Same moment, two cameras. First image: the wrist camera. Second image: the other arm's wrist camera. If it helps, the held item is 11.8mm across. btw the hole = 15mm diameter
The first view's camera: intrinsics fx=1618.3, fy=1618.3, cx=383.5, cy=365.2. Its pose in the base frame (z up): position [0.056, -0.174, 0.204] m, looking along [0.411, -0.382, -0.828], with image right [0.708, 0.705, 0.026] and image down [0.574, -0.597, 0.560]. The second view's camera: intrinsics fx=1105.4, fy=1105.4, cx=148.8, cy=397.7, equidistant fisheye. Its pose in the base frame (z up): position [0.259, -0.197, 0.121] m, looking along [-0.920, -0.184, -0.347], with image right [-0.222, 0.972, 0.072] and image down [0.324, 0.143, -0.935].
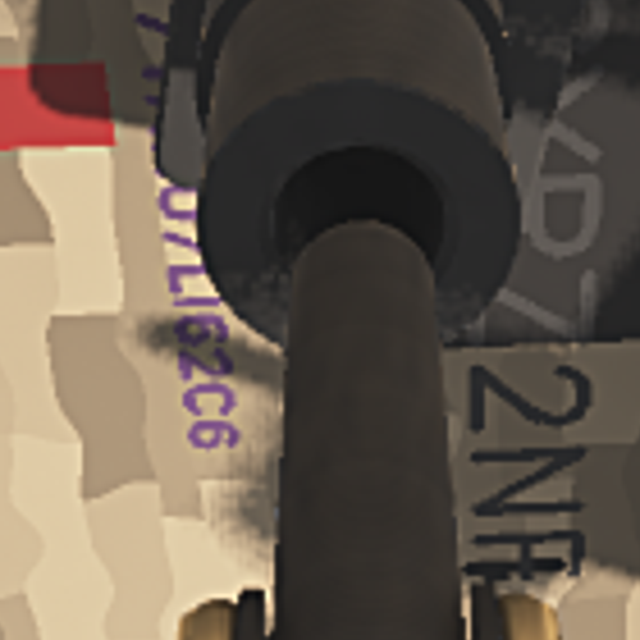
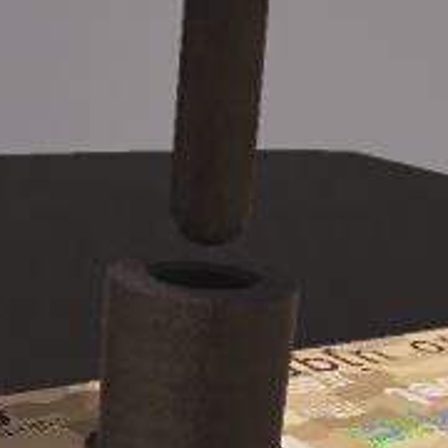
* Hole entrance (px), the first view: [358, 231]
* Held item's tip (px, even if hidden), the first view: [361, 258]
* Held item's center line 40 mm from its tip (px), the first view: [367, 580]
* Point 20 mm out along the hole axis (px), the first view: [362, 362]
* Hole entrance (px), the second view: [203, 274]
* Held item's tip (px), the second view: [206, 245]
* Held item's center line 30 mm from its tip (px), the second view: [223, 36]
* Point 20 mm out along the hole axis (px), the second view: [215, 137]
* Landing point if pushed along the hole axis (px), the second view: [203, 275]
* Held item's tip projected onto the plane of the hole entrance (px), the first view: [360, 232]
